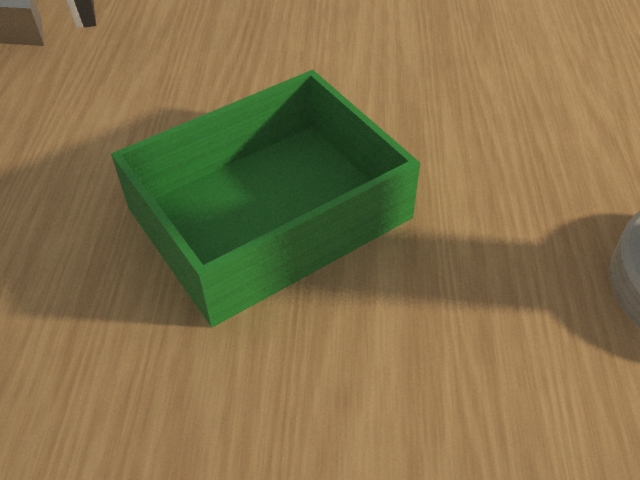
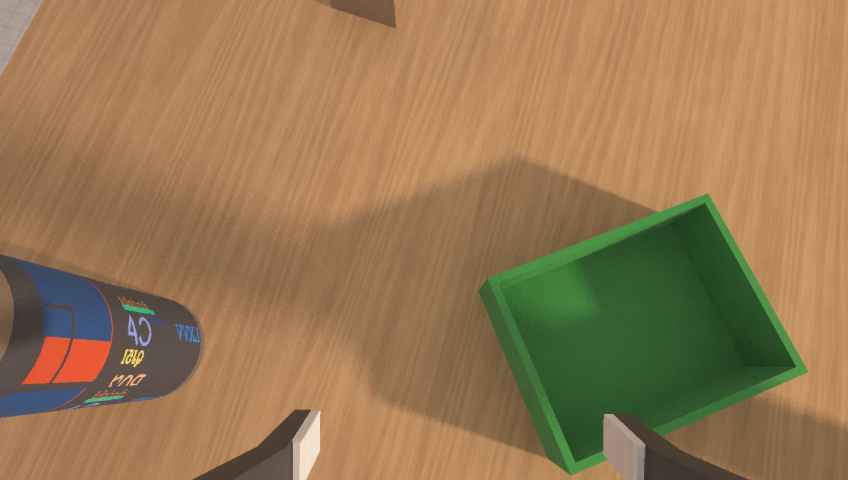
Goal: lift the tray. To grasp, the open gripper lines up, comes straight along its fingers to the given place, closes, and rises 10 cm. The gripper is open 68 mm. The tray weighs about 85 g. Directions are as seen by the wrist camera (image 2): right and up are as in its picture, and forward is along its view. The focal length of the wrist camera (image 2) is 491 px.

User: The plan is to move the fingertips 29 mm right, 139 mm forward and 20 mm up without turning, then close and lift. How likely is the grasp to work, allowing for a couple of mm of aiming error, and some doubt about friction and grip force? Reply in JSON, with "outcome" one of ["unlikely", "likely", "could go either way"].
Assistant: {"outcome": "likely"}

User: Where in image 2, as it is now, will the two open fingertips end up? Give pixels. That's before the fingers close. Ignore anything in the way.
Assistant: (431, 288) and (560, 290)
